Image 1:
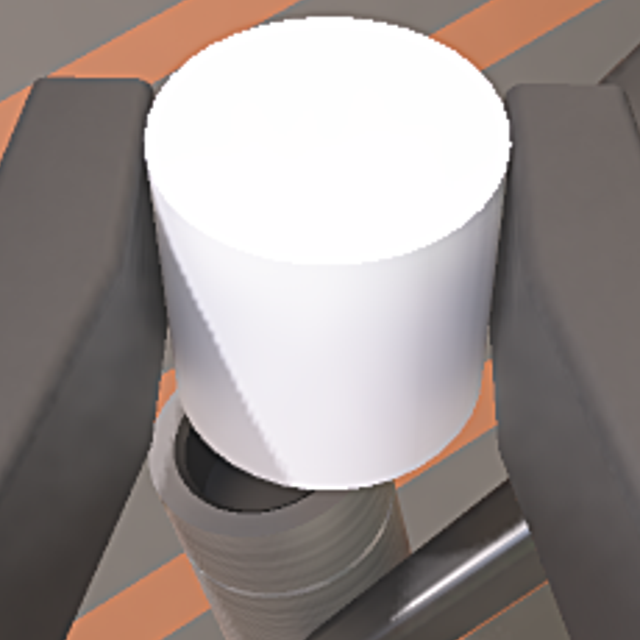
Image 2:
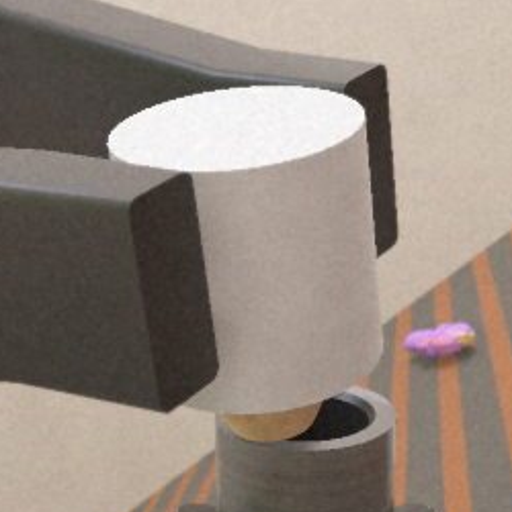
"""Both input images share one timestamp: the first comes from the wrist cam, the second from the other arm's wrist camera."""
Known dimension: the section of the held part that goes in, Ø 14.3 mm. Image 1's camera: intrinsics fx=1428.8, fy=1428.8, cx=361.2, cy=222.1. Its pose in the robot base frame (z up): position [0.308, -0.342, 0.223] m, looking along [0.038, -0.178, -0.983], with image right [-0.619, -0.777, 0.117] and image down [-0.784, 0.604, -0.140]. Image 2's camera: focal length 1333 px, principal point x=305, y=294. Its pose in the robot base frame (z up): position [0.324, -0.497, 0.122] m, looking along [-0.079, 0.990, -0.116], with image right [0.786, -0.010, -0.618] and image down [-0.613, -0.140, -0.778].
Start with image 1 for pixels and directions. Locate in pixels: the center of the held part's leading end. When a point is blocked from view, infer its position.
x=329, y=419
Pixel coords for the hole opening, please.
x=262, y=435
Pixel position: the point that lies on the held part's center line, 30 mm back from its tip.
x=328, y=174
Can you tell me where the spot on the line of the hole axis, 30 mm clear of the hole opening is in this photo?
x=179, y=200
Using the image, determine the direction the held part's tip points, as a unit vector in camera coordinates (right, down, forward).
[-0.01, 0.69, 0.72]
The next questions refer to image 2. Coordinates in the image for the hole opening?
x=305, y=413
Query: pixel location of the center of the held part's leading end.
x=272, y=419
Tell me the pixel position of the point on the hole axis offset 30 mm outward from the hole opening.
x=305, y=157
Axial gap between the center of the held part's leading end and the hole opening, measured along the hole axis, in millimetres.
1.5 mm
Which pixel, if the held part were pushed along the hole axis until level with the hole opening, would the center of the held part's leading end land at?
x=272, y=431
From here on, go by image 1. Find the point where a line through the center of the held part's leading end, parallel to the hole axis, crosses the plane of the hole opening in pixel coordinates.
x=332, y=429
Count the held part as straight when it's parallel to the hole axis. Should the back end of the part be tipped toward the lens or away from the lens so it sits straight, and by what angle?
Away from the lens, 2.8°
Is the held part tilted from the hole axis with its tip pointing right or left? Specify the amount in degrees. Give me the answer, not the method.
Left, 9.2°
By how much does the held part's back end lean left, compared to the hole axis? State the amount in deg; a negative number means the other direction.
-9.2
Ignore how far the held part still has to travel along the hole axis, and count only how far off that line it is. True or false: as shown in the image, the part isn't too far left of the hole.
True
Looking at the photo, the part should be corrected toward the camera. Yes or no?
No
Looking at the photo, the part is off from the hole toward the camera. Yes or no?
Yes
